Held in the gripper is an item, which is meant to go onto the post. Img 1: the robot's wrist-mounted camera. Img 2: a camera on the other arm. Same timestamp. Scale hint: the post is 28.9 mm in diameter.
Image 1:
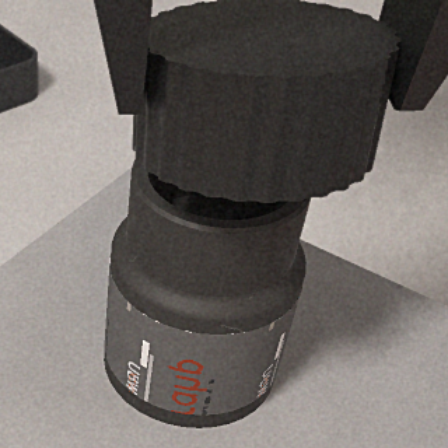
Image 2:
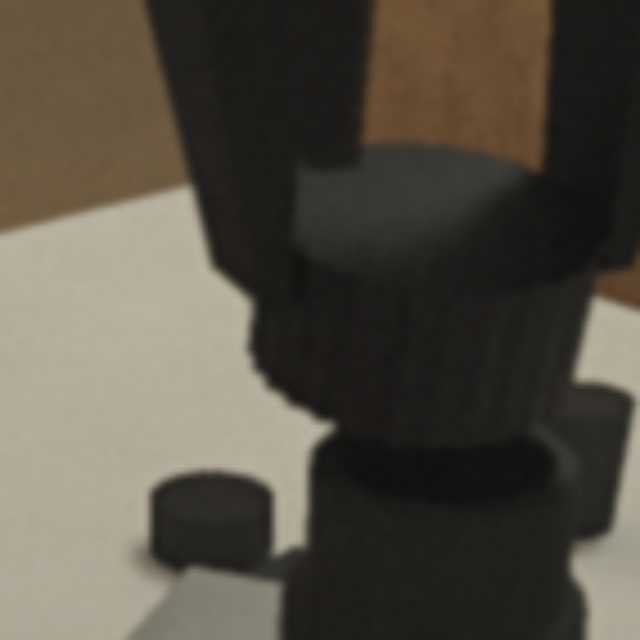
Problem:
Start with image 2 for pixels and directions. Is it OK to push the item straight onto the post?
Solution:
Not yet. Tilt the item's tail end 5° left and 8° farther from the camera, pivoting on its lower end. Move the item 4.5 mm right and 4.7 mm closer to the camera. Then push it straight on.
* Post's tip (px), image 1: (221, 174)
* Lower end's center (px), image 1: (250, 148)
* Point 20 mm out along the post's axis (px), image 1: (241, 58)
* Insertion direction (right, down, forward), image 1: [0.02, 0.69, 0.72]
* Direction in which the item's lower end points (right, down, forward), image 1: [0.04, 0.80, 0.60]
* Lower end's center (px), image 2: (408, 359)
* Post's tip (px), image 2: (444, 457)
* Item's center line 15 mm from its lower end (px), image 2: (431, 229)
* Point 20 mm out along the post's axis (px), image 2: (459, 274)
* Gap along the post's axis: 8.9 mm
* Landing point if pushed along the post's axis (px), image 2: (403, 437)
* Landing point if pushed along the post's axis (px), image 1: (240, 197)
